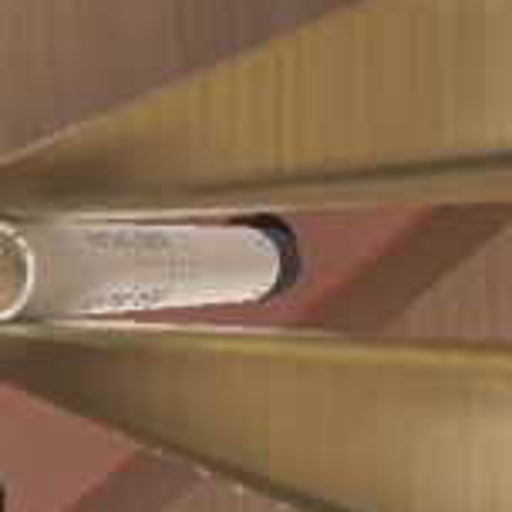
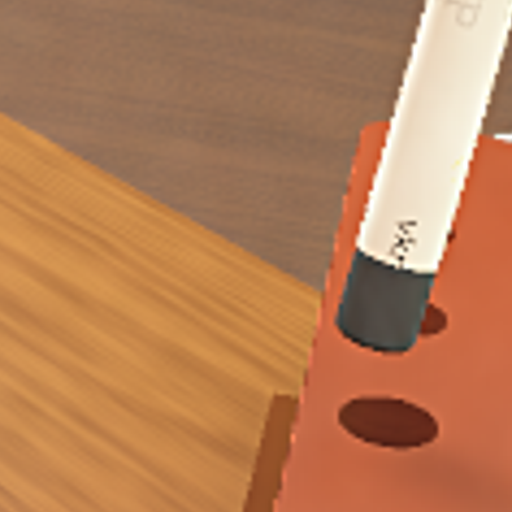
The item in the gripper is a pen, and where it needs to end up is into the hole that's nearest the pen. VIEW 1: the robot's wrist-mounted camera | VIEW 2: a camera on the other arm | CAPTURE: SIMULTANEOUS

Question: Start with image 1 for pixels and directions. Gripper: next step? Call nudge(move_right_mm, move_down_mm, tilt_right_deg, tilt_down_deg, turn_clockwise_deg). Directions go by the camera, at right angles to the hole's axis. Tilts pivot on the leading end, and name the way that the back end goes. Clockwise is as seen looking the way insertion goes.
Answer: nudge(-2.9, -1.9, 13, 0, 0)

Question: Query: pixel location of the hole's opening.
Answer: (255, 251)

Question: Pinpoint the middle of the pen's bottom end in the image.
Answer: (268, 263)

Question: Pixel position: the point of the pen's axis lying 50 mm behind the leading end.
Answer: (139, 267)

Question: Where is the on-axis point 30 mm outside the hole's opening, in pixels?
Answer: (234, 249)

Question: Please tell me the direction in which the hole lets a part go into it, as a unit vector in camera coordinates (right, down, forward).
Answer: [0.34, 0.00, 0.94]

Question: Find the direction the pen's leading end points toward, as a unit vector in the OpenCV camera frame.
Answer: [0.54, -0.01, 0.84]

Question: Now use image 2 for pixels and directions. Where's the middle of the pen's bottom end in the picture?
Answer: (372, 339)

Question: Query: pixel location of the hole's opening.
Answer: (388, 421)

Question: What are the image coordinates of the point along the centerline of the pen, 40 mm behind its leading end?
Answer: (463, 32)

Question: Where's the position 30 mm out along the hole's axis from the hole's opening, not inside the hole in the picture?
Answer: (419, 202)

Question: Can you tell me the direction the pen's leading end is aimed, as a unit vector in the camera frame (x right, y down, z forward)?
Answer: [-0.26, 0.96, 0.13]

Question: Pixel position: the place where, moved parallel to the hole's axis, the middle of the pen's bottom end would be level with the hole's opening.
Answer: (361, 420)

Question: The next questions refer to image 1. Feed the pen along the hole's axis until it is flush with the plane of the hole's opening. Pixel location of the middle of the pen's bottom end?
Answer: (274, 263)
